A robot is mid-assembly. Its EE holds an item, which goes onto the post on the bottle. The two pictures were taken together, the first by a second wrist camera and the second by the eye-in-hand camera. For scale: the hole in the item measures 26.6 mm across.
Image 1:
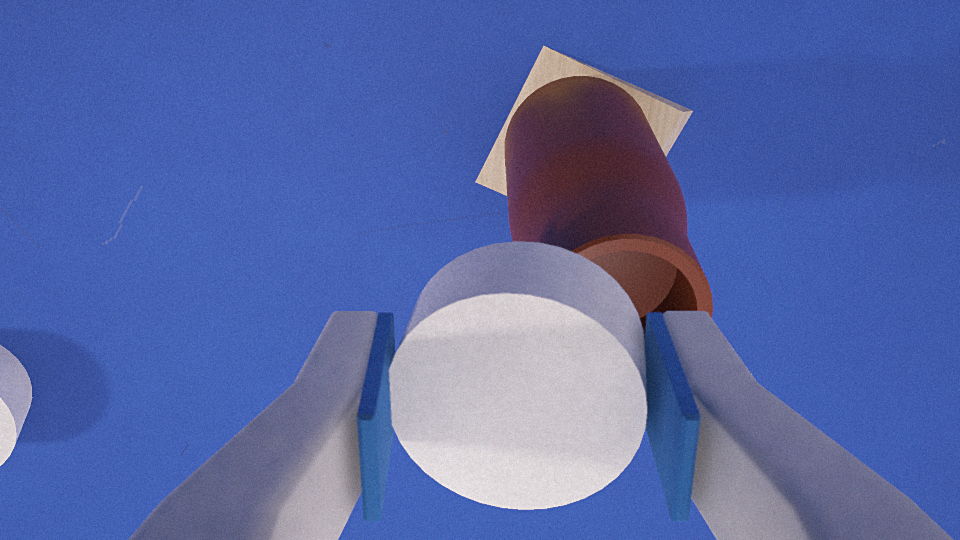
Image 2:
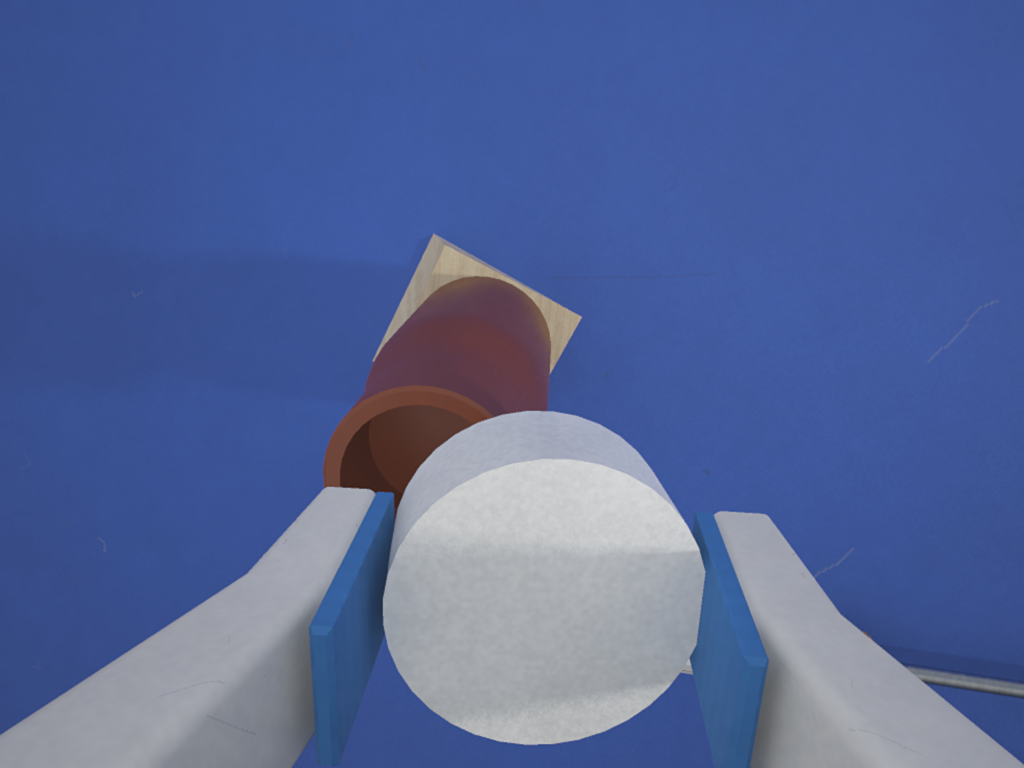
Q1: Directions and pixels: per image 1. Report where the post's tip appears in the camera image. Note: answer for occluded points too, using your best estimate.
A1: [623, 317]

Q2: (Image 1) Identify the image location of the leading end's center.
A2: [525, 346]

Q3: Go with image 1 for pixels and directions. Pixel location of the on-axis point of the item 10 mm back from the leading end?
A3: [517, 390]

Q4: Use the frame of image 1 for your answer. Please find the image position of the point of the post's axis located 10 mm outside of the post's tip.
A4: [633, 355]

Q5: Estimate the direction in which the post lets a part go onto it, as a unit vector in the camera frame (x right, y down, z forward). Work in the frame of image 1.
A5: [0.00, -0.45, 0.89]

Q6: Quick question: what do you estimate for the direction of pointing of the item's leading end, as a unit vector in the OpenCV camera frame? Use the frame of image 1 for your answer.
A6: [0.14, -0.46, 0.88]

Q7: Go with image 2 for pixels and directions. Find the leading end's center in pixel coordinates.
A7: [532, 540]

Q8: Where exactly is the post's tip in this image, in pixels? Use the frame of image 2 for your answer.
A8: [422, 484]

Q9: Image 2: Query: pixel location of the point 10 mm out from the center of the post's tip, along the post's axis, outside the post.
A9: [406, 520]

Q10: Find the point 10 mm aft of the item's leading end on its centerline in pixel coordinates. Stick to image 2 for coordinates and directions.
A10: [542, 589]

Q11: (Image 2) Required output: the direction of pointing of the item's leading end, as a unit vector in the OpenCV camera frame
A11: [-0.08, -0.29, 0.96]

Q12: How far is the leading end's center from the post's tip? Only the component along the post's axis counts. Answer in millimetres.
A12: 10.2 mm

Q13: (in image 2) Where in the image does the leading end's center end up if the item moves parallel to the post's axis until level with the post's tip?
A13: [535, 501]

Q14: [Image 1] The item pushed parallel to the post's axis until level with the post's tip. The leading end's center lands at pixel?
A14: [522, 308]

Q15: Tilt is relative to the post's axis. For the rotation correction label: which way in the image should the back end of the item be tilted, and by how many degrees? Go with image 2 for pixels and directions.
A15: Left, 7.7°

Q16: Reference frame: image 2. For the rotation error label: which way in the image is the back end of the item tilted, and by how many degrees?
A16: Right, 7.7°

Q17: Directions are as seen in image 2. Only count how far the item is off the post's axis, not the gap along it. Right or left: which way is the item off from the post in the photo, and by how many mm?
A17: Right, 14.3 mm

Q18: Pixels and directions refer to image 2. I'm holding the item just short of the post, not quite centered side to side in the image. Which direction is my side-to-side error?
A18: Rightward.

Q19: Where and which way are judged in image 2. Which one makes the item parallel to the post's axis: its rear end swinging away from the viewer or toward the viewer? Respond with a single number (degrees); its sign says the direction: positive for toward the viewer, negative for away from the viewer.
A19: -2.0

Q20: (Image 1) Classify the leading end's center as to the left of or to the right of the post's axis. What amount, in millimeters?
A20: Left, 13.8 mm

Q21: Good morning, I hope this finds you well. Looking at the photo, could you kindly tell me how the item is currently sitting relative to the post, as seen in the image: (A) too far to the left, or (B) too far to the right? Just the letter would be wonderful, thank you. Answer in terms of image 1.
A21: A
